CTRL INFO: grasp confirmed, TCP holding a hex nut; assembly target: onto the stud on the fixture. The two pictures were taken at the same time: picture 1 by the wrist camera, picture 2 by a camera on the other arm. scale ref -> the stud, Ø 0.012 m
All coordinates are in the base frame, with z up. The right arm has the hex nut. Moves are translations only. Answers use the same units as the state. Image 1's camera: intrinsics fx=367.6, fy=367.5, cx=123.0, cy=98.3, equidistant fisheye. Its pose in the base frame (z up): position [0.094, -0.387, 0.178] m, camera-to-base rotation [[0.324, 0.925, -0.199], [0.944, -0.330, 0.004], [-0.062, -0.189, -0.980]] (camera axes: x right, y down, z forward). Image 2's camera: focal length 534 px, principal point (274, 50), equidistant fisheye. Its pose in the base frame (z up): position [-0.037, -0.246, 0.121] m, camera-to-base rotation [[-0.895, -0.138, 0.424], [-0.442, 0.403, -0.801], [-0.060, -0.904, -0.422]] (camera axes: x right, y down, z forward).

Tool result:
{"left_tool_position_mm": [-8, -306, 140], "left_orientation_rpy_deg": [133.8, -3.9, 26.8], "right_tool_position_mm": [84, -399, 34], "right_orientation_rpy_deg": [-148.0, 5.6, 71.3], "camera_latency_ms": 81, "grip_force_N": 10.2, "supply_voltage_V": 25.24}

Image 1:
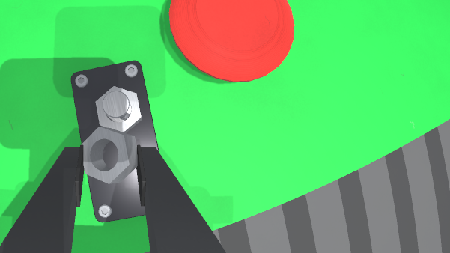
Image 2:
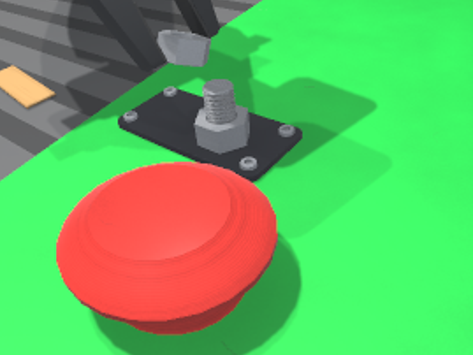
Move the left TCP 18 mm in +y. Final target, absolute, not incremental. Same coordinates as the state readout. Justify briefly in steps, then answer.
Now at [-8, -306, 140]
Move by [0, 18, 0]
x: -8 + 0 = -8
y: -306 + 18 = -288
z: 140 + 0 = 140
Final answer: [-8, -288, 140]
